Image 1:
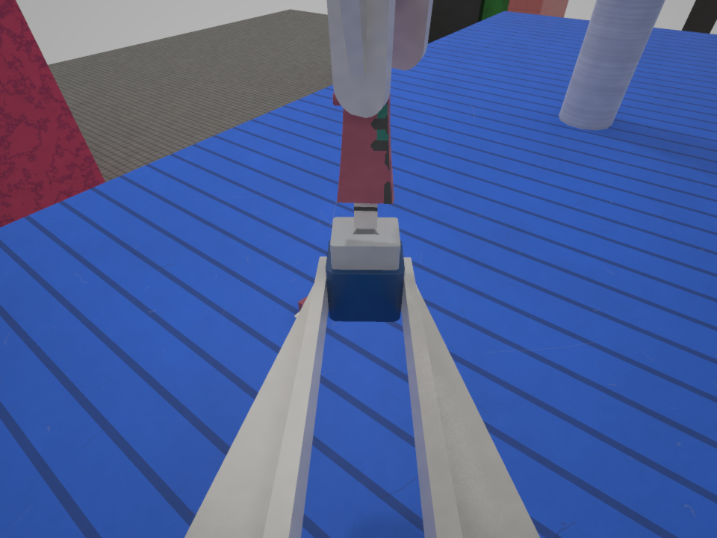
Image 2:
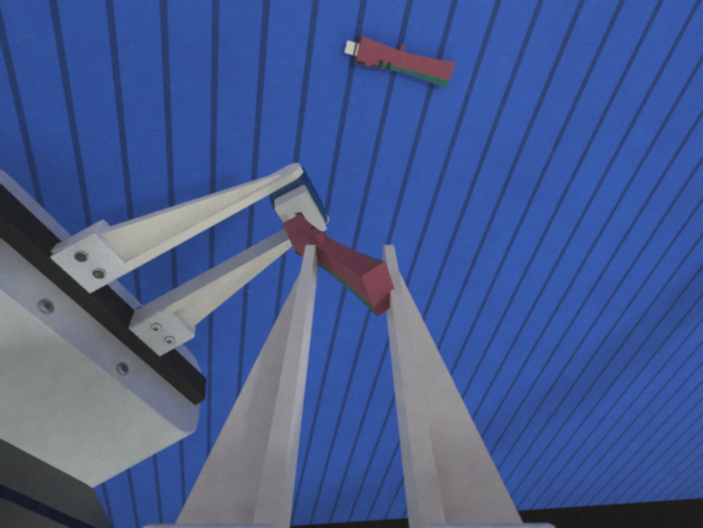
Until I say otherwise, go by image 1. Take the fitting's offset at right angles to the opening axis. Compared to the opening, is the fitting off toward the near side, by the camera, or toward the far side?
Toward the near side, 4.4 mm.
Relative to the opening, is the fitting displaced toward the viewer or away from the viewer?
Toward the viewer
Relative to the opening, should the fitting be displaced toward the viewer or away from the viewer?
Away from the viewer
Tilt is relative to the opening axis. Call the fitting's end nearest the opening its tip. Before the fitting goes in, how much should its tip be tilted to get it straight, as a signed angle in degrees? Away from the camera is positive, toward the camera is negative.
+21°
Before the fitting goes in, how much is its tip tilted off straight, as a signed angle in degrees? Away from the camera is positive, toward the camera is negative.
-21°
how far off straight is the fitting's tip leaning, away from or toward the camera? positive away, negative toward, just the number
-21°
